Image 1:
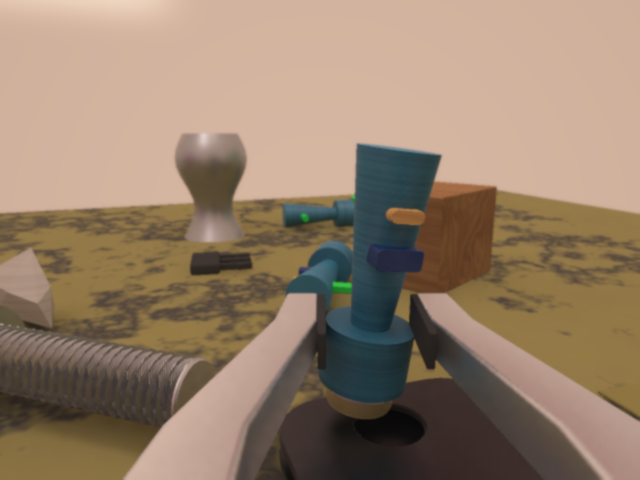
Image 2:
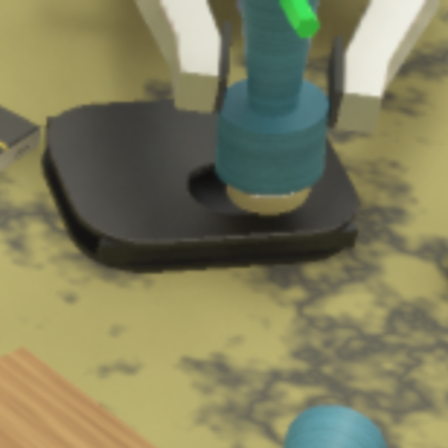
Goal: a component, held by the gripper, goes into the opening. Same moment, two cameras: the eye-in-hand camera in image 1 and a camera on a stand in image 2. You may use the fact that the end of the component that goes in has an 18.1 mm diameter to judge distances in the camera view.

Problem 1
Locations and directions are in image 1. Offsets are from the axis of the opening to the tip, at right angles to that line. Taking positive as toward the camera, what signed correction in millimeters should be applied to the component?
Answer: +3.9 mm
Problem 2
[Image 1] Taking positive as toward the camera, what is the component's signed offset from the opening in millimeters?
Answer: -3.9 mm
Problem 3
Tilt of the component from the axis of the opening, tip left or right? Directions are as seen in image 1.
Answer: Left
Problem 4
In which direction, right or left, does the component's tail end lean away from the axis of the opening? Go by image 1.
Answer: Right
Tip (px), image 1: [357, 400]
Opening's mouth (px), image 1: [389, 423]
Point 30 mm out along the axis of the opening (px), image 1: [393, 316]
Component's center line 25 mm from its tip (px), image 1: [371, 315]
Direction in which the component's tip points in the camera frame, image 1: [-0.13, 0.96, 0.23]
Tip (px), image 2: [267, 191]
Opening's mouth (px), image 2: [229, 188]
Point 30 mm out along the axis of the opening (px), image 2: [253, 74]
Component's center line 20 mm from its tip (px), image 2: [272, 114]
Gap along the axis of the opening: 3.8 mm
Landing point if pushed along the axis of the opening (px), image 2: [264, 205]
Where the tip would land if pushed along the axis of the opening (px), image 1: [357, 412]
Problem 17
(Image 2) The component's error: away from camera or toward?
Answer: Toward the camera.
